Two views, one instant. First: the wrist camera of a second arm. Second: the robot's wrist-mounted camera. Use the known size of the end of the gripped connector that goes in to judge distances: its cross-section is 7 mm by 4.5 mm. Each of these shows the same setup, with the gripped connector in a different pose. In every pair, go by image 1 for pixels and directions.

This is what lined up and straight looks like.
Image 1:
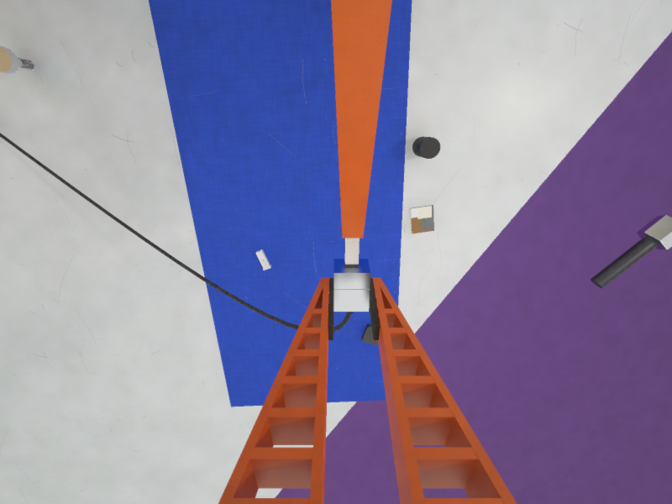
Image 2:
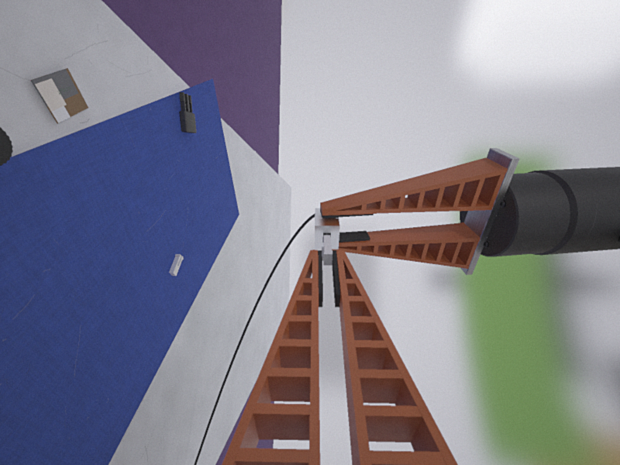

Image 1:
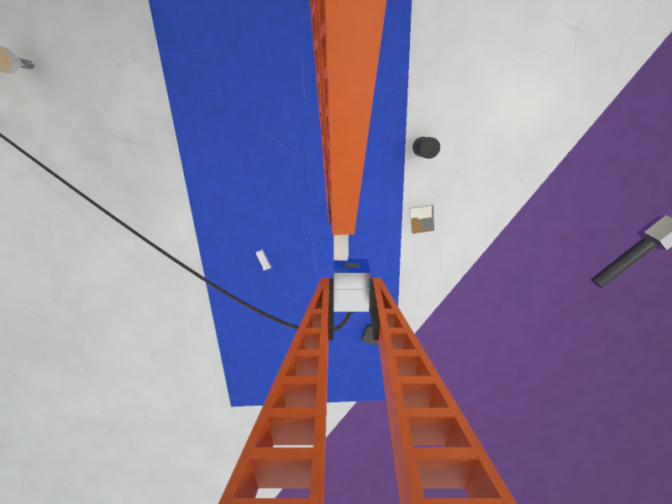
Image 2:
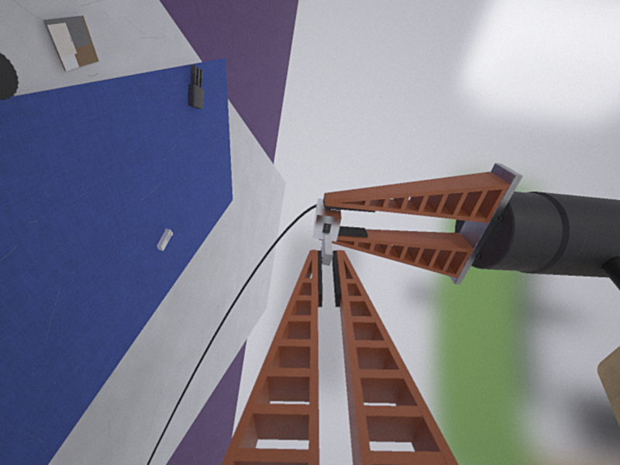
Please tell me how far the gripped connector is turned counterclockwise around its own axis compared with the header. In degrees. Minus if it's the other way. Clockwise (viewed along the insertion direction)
-6
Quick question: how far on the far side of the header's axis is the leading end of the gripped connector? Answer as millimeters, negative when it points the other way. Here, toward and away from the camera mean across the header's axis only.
-0.9
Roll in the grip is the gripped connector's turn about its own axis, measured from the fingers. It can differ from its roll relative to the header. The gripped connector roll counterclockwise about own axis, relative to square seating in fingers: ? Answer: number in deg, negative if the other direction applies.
-14
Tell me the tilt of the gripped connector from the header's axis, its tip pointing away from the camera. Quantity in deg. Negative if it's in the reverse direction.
2
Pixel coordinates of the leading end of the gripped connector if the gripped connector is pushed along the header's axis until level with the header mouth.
[340, 266]
